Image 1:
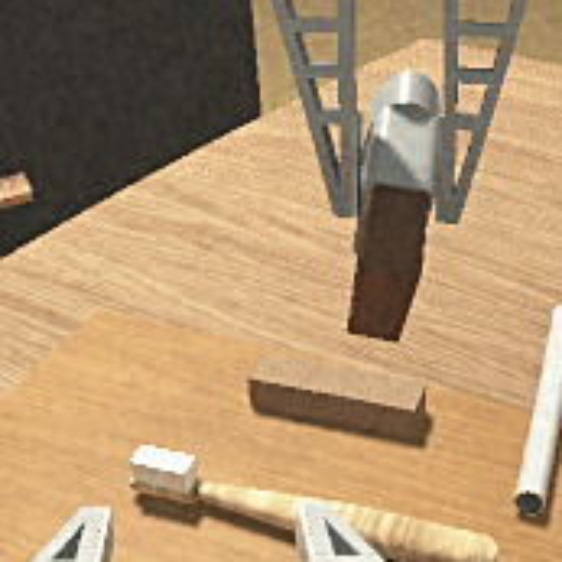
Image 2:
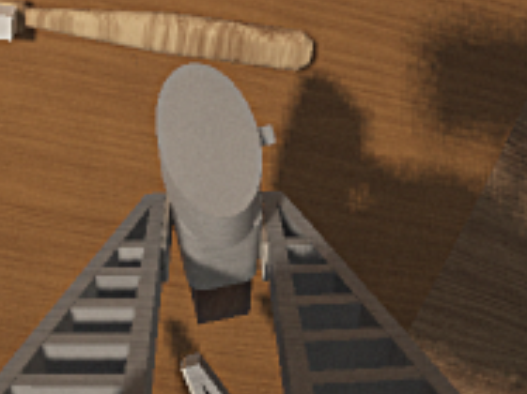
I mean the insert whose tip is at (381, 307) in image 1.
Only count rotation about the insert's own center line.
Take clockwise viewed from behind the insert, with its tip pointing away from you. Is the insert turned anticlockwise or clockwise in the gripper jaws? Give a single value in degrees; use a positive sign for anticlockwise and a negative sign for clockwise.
11

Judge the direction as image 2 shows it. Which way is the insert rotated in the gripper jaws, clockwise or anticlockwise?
anticlockwise
